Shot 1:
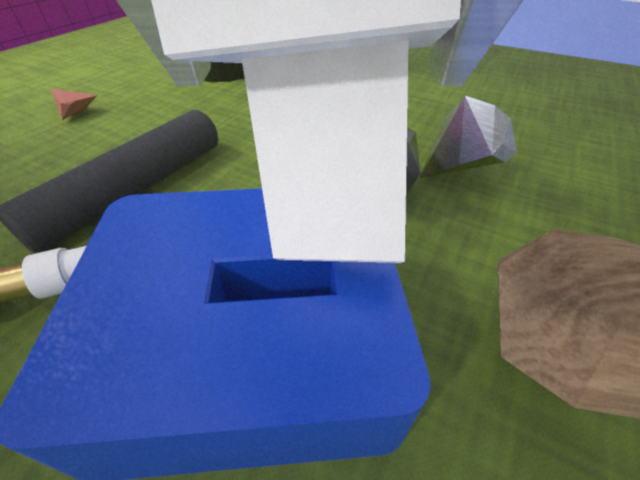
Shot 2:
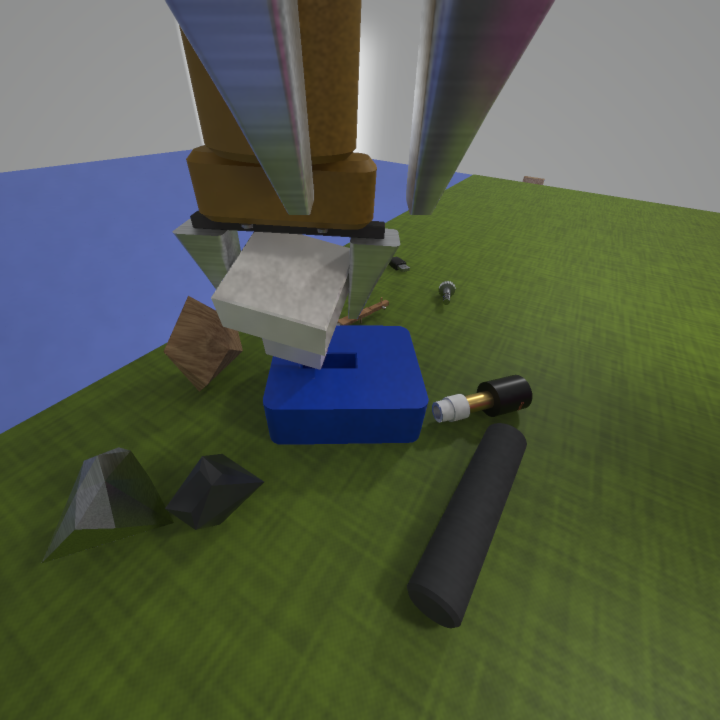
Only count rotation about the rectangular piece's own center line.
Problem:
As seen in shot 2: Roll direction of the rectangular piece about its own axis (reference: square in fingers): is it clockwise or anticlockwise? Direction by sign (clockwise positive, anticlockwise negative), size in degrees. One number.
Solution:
12
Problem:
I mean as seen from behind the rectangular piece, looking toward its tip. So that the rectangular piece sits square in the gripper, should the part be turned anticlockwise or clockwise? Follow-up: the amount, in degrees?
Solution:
Anticlockwise, 12 degrees
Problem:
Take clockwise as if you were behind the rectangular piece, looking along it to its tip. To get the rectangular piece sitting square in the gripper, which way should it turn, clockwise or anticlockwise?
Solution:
Anticlockwise
